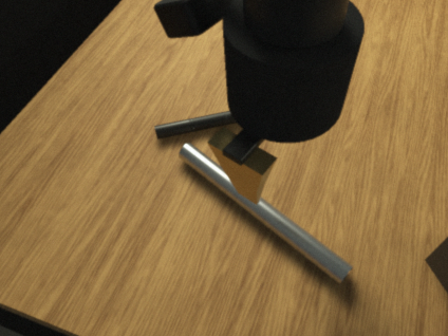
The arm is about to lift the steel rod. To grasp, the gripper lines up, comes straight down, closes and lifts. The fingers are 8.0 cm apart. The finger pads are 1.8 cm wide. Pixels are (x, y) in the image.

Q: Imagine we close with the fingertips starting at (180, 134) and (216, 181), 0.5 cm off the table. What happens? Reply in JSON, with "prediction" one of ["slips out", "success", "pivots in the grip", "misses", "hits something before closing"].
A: {"prediction": "hits something before closing"}
